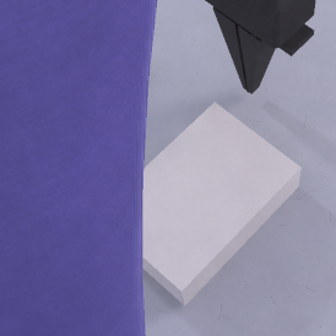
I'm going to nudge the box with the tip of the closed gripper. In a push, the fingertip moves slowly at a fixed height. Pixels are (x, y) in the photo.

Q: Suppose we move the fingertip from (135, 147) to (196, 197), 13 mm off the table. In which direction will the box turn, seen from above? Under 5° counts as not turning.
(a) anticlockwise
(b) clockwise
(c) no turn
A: c
